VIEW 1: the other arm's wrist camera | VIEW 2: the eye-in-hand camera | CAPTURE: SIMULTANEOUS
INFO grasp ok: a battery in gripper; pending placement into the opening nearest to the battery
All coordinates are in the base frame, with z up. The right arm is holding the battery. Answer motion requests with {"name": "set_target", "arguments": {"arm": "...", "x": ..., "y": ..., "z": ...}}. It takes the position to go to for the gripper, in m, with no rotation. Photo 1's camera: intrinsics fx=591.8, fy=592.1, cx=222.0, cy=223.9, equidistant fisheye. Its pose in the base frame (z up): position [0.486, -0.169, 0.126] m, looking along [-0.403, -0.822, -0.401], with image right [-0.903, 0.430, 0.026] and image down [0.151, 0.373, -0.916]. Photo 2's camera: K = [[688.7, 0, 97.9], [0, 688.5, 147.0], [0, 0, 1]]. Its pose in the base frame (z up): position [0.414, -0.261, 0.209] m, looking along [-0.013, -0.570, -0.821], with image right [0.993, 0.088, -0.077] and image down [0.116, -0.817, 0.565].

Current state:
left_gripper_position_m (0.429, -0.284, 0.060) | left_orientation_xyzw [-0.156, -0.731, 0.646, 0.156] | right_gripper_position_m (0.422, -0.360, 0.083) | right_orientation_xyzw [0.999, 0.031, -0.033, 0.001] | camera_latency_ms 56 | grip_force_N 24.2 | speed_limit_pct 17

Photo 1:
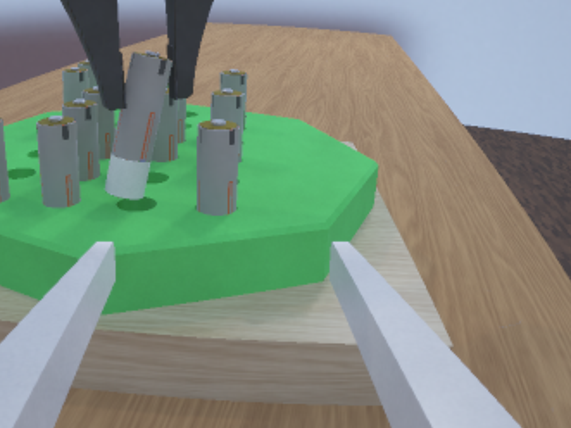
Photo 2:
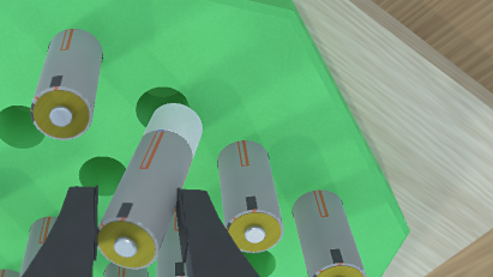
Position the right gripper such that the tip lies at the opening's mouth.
{"name": "set_target", "arguments": {"arm": "right", "x": 0.418, "y": -0.358, "z": 0.079}}
